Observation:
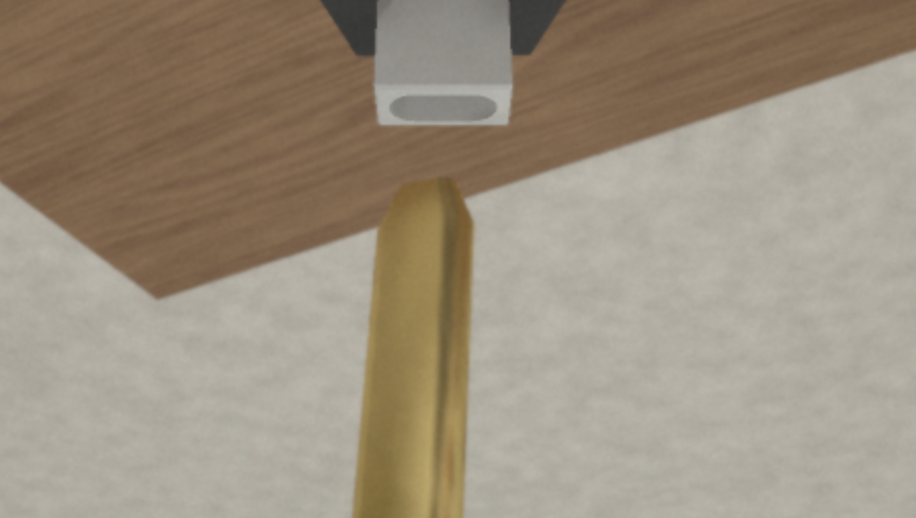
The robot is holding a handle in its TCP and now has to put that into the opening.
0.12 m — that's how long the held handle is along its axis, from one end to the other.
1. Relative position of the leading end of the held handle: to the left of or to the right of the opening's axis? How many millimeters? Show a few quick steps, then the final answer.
Leading end at (428, 185), opening at (443, 108)
Gap along the axis ≈ 10.8 mm
Pushed straight in, it lands at (428, 79)
Its miss has a component of 14.5 px to the left
Scale that way ≈ 10.47 px/mm
Offset = 14.5 / 10.47 = 1.4 mm
Answer: left, 1.4 mm
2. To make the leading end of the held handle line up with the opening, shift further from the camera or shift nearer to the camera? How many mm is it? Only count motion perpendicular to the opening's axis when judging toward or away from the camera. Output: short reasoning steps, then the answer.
Leading end at (428, 185), opening at (443, 108)
Gap along the axis ≈ 10.8 mm
Pushed straight in, it lands at (428, 79)
Its miss has a component of 28.9 px nearer to the camera
Scale that way ≈ 5.19 px/mm
Offset = 28.9 / 5.19 = 5.6 mm
Answer: further, 5.6 mm
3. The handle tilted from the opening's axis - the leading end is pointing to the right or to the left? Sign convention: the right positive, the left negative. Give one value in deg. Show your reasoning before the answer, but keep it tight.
Leading end at (428, 185)
20 mm back along its center line: (412, 423)
If it were straight, that would be at (426, 422)
The difference has a component of 13.7 px to the left
At about 12.88 px/mm, that's 13.7 / 12.88 = 1.1 mm
Its back end leans asin(1.1 / 20) = 3° that way, so its leading end points to the right
Answer: 3
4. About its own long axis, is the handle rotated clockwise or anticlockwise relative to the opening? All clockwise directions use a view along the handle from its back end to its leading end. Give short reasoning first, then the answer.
Across its leading end, its midline runs from (402, 190) to (454, 180)
Matched to the opening, that would run from (396, 184) to (459, 187)
So it's rolled about 32° anticlockwise
Answer: anticlockwise
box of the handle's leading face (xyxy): [399, 177, 457, 193]
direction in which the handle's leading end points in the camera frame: [0.06, -0.86, 0.51]
